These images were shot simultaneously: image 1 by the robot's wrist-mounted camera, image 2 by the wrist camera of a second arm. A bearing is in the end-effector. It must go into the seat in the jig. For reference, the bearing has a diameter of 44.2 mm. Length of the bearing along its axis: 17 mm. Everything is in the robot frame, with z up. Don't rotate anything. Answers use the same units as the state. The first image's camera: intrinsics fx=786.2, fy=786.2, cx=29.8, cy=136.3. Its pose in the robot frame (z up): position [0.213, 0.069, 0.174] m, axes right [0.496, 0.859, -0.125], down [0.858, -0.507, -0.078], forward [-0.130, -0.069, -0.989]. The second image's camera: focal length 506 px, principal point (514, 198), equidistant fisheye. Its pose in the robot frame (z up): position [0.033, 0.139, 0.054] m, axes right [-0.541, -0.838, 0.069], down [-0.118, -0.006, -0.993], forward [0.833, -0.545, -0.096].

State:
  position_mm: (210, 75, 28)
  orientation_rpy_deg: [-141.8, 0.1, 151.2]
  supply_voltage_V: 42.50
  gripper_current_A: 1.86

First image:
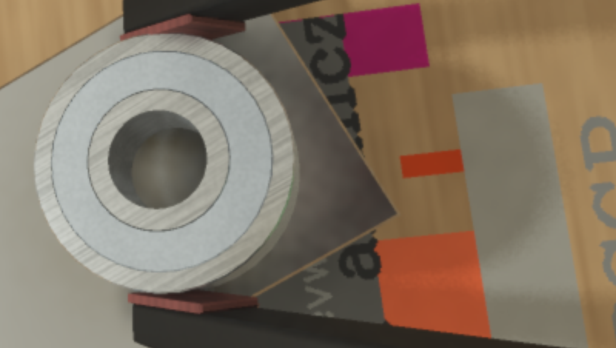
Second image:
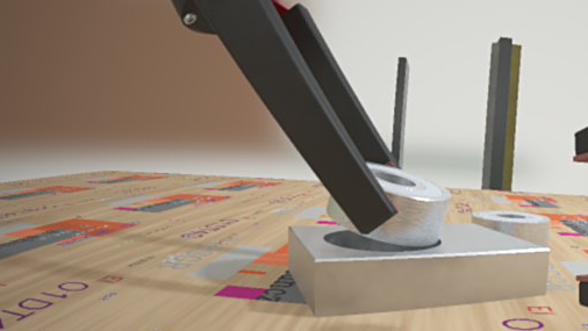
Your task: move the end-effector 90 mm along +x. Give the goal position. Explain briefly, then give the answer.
Now at (210, 75, 28)
Move by (90, 0, 0)
x: 210 + 90 = 300
y: 75 + 0 = 75
z: 28 + 0 = 28
Final answer: (300, 75, 28)
